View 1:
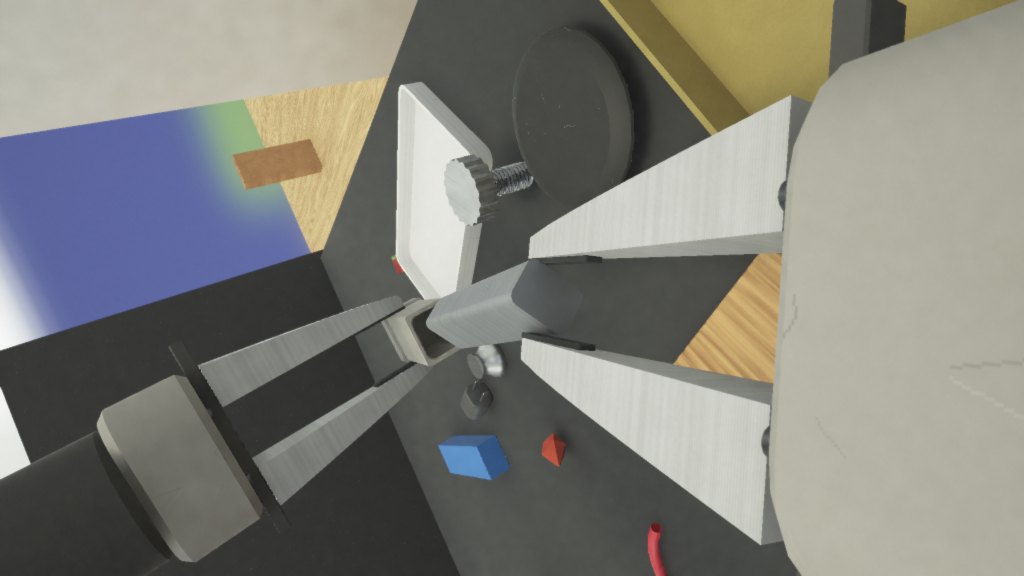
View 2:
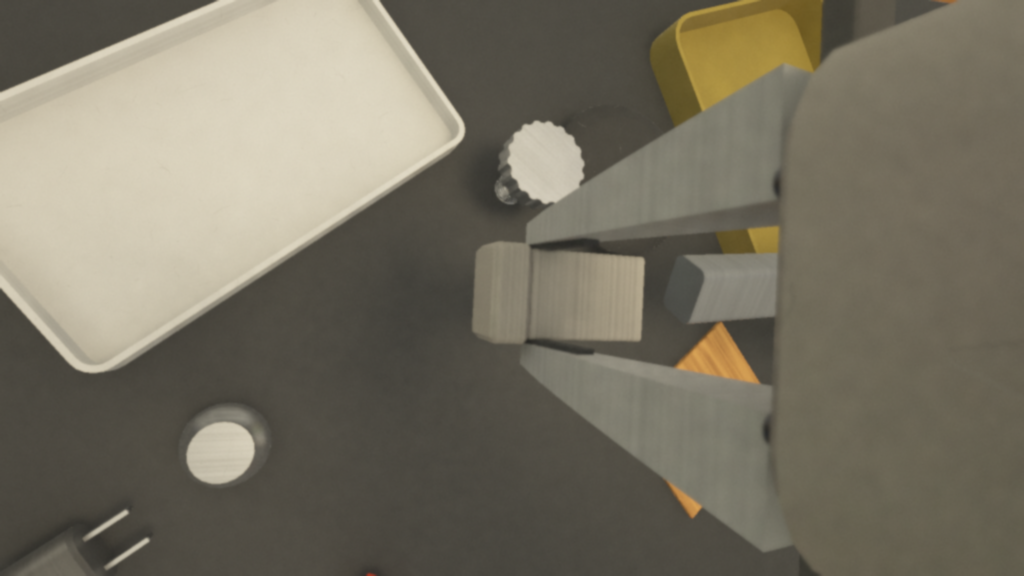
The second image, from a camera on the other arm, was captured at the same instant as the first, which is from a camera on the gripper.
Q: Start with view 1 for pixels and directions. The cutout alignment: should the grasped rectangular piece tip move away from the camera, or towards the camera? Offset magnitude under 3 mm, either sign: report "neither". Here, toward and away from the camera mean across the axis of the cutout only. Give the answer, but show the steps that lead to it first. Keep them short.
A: View 1: tip at (452,322), cutout at (436,331)
View 2: tip at (682,289), cutout at (625,298)
Let g be the gap along the axis, d the offset away from view 1's camera, and s the offset downward in view 1
s ≈ -5.0 mm
In view 1 it looks 7.4 mm out along the axis: 0.31 g + 0.95 d + 0.03 s = 7.4
In view 2 it looks 21.4 mm out along the axis: 0.86 g - 0.43 d + 0.27 s = 21.4
Solving: g = 26.2 mm, d = -0.6 mm
Answer: neither
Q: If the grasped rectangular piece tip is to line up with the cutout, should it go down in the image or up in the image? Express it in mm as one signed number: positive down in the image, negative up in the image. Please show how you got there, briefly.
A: Tip at (452,322), cutout at (436,331)
Gap along the axis ≈ 26.1 mm
Pushed straight in, it lands at (435,322)
Its miss has a component of 9.7 px up in the image
Scale that way ≈ 1.94 px/mm
Offset = 9.7 / 1.94 = 5.0 mm
Answer: 5.0
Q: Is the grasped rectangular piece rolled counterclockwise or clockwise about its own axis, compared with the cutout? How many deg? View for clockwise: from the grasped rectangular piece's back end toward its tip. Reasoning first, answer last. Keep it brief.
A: Across its tip, its midline runs from (432,309) to (472,335)
Matched to the cutout, that would run from (441,301) to (464,344)
So it's rolled about 29° counterclockwise
Answer: 29° counterclockwise
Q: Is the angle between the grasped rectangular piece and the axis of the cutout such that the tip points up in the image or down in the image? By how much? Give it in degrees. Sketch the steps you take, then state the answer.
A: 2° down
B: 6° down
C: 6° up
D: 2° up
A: Tip at (452,322)
50 mm back along its center line: (496,310)
If it were straight, that would be at (496,324)
The difference has a component of 13.4 px up in the image
At about 2.58 px/mm, that's 13.4 / 2.58 = 5.2 mm
Its back end leans asin(5.2 / 50) = 6° that way, so its tip points down in the image
Answer: B
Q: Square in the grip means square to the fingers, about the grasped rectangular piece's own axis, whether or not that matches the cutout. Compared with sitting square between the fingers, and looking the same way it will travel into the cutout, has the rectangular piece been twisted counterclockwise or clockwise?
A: clockwise
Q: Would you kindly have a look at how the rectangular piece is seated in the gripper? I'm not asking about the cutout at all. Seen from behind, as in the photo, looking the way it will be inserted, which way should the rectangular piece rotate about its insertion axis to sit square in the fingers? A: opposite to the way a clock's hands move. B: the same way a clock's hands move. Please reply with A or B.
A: A
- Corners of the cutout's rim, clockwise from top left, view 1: (409,319), (440,302), (461,343), (431,361)
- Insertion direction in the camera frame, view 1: [-0.44, 0.05, 0.90]
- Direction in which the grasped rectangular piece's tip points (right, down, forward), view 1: [-0.43, 0.16, 0.89]
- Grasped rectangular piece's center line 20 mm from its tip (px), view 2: (724,287)
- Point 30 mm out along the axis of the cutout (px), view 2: (694,302)
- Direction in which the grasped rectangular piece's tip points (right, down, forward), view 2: [-0.93, 0.04, -0.36]
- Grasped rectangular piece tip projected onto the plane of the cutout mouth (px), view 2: (622,286)
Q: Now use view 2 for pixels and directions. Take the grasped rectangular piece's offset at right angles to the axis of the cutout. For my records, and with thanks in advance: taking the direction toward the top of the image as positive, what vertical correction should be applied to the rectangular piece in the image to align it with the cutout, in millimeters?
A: -4.5 mm
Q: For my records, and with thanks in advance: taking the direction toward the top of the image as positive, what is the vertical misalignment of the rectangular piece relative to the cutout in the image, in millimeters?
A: +4.5 mm
